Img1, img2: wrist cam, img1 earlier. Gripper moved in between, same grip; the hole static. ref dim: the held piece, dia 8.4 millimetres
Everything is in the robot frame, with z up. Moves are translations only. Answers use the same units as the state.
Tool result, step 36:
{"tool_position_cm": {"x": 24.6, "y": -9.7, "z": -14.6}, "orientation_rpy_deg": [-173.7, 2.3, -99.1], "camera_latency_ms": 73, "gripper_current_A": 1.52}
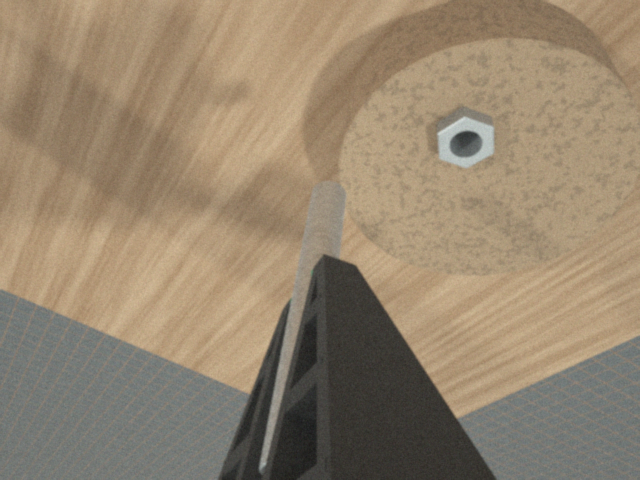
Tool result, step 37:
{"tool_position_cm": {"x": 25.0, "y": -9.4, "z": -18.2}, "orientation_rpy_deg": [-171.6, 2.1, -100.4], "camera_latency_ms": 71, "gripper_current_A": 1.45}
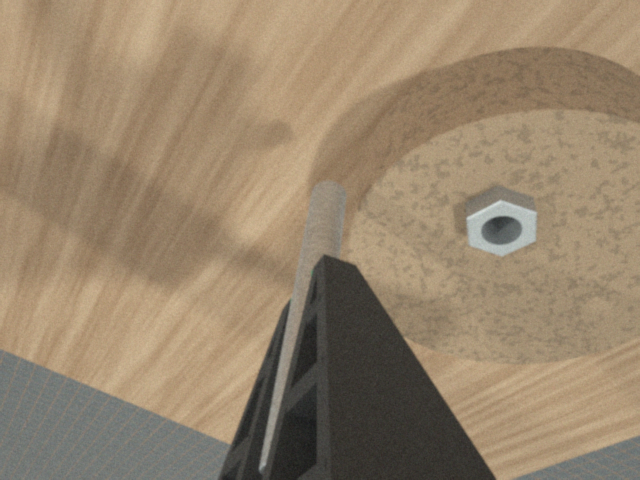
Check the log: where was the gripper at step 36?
{"x": 24.6, "y": -9.7, "z": -14.6}
